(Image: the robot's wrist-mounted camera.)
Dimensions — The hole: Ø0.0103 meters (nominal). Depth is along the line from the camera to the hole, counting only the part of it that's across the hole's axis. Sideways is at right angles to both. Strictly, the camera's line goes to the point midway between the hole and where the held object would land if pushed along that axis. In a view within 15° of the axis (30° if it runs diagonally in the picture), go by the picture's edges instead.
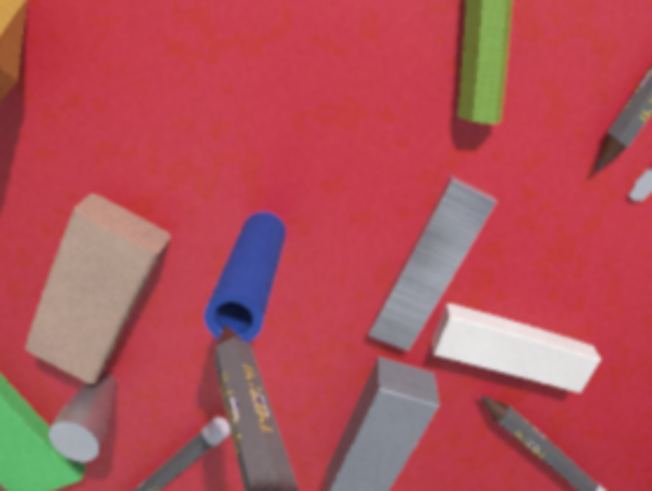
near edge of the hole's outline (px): (238, 303)
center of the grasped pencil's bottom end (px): (225, 325)
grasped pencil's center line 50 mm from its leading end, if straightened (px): (176, 467)
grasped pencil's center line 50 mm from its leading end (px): (263, 463)
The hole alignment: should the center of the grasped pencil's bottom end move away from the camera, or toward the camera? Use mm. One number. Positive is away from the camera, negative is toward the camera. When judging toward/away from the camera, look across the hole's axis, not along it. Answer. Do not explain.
0.3
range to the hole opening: 14.8 cm
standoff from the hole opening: 4.5 mm
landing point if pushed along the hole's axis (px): (228, 316)
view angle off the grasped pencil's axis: 32 degrees
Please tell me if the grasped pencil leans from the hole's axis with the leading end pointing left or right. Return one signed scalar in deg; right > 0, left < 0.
-18
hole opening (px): (233, 319)
